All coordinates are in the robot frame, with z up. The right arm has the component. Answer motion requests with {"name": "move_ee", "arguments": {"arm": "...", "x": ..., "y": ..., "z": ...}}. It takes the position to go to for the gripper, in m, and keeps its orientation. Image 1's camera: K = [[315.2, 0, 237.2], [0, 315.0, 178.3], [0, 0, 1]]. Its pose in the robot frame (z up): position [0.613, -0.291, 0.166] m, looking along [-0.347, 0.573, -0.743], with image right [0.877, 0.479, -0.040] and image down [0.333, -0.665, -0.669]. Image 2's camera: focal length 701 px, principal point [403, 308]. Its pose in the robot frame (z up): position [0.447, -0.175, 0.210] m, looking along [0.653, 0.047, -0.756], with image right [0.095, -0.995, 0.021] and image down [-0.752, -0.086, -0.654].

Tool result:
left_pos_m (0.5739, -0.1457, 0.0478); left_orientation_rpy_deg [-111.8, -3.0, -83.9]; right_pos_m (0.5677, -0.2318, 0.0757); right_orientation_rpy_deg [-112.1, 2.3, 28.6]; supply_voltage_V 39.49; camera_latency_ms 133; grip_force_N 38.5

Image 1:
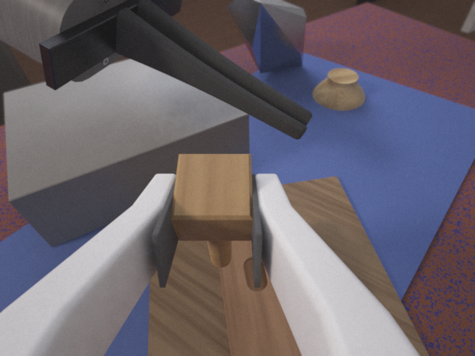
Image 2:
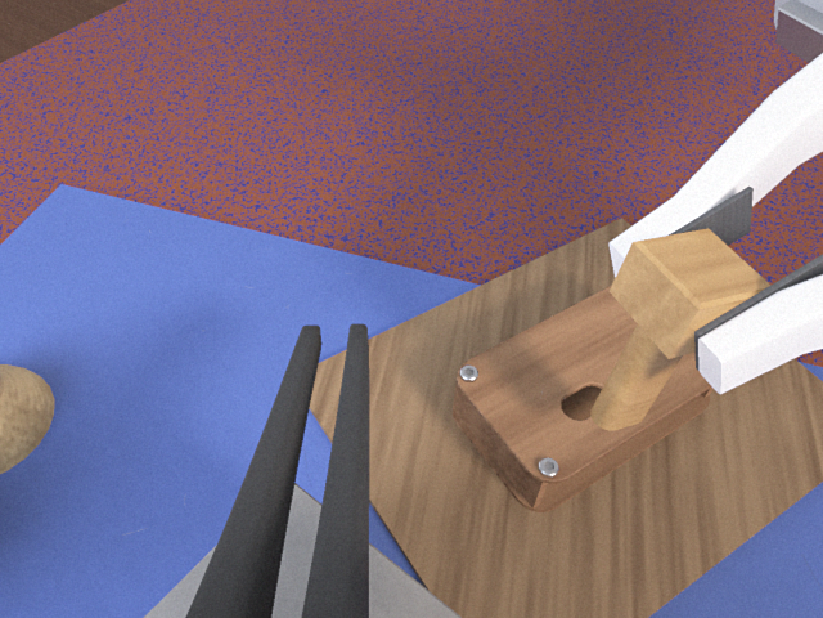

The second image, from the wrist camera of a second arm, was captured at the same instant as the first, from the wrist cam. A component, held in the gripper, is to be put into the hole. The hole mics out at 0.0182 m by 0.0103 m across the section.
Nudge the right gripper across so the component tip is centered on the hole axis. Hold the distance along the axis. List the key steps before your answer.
Now at (0.5677, -0.2318, 0.0757)
Move by (0.0161, 0.0041, 0.0000)
x: 0.5677 + 0.0161 = 0.5838
y: -0.2318 + 0.0041 = -0.2277
z: 0.0757 + 0.0000 = 0.0757
So: {"name": "move_ee", "arguments": {"arm": "right", "x": 0.5838, "y": -0.2277, "z": 0.0757}}
